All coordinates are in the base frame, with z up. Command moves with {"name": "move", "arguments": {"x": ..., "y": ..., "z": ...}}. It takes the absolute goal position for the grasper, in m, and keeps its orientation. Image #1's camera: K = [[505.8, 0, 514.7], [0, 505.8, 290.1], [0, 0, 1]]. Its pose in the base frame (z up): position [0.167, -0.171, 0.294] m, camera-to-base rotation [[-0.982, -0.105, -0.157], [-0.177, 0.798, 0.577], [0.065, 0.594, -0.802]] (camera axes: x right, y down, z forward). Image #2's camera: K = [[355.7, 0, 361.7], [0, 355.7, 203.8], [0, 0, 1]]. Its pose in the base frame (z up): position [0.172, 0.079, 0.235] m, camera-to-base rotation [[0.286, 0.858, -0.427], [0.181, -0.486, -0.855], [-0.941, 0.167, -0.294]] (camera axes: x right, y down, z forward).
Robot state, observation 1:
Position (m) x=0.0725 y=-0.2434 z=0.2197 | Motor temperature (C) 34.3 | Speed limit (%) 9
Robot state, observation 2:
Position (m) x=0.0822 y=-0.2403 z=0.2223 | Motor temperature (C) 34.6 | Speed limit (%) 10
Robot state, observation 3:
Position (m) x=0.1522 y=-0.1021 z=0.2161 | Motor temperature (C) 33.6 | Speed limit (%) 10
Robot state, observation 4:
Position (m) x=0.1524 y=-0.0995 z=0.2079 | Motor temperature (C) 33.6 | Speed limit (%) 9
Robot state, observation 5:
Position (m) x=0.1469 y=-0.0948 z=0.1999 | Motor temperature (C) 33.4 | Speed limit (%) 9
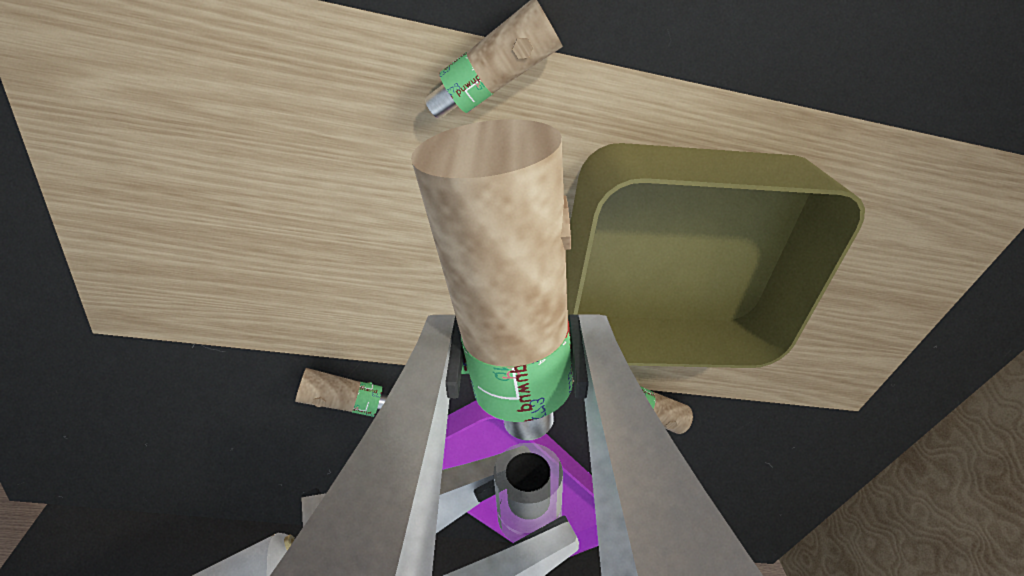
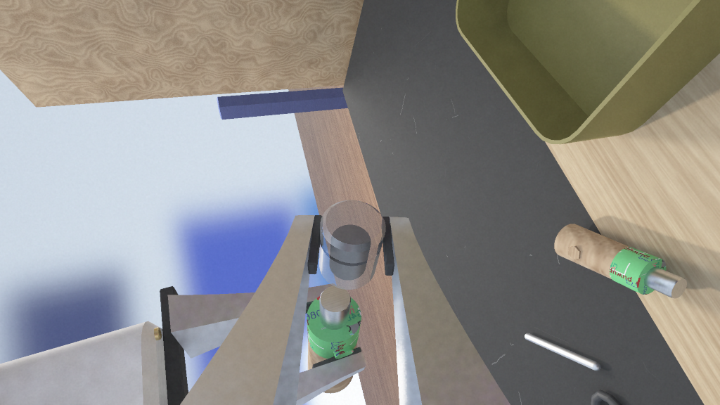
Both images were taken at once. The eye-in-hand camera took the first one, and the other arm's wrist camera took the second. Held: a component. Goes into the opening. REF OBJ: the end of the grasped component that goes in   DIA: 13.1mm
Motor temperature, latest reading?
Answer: 33.4 C
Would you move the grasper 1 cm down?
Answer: {"name": "move", "arguments": {"x": 0.1469, "y": -0.0948, "z": 0.1899}}
